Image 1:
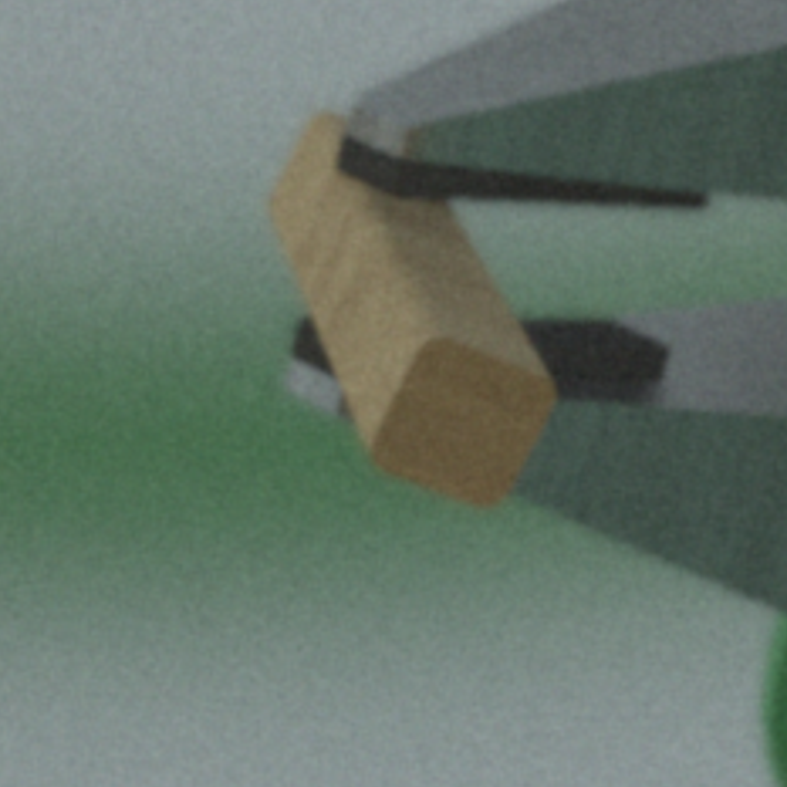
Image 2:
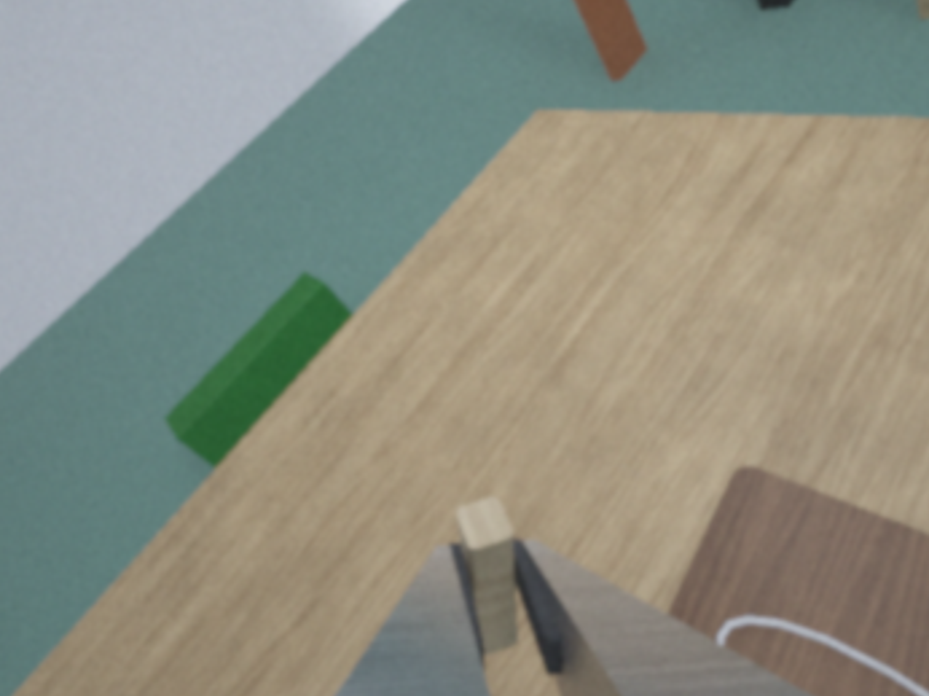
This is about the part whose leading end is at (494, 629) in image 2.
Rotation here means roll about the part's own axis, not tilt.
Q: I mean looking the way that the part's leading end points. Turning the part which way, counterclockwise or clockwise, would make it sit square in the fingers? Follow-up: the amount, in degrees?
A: 11° clockwise
